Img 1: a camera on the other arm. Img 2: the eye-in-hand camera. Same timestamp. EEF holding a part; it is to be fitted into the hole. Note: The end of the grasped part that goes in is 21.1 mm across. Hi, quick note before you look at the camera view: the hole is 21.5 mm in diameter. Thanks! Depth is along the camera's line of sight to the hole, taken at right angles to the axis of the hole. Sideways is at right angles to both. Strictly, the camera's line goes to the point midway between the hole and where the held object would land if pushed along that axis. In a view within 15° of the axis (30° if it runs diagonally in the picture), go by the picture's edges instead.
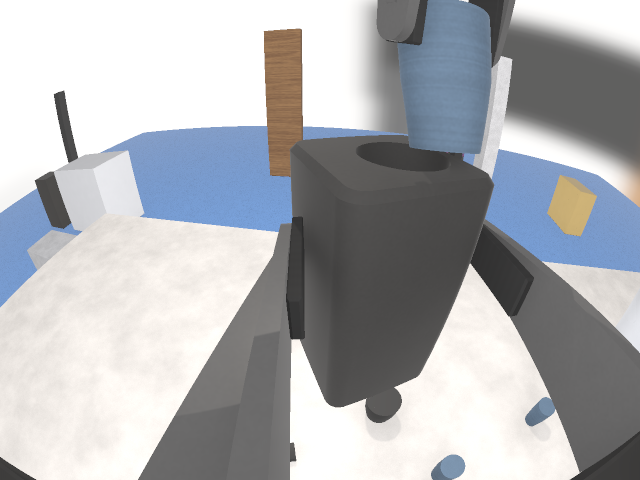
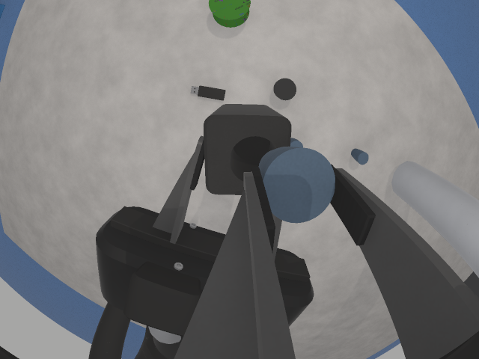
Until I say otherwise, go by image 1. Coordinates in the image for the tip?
x=444, y=149
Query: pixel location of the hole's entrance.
x=403, y=154
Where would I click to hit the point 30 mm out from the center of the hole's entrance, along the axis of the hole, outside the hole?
x=413, y=19
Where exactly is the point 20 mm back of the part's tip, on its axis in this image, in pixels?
x=445, y=64
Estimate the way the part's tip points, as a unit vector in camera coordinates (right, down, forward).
[0.03, 0.93, 0.37]
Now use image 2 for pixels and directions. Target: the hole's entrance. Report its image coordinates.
x=254, y=160
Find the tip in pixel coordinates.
x=277, y=168
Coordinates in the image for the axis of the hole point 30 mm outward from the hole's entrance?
x=260, y=192
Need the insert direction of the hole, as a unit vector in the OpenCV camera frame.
[0.03, -0.39, 0.92]
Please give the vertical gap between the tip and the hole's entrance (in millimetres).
1.8 mm
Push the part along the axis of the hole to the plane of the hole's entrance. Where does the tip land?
x=277, y=167
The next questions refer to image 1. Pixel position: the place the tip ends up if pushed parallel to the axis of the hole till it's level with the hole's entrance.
x=443, y=156
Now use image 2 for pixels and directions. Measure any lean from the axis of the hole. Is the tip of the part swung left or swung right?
It's swung left.
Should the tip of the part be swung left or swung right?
It should be swung right.
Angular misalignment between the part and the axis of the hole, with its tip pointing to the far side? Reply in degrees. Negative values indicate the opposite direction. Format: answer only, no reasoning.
+10
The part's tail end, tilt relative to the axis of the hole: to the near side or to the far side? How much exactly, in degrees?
Near side, 10°
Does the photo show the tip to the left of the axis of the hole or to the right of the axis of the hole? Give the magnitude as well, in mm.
Right, 8.5 mm
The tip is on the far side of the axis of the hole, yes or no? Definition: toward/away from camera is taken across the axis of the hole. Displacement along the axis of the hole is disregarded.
Yes
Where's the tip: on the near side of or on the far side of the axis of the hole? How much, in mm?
Far side, 6.0 mm
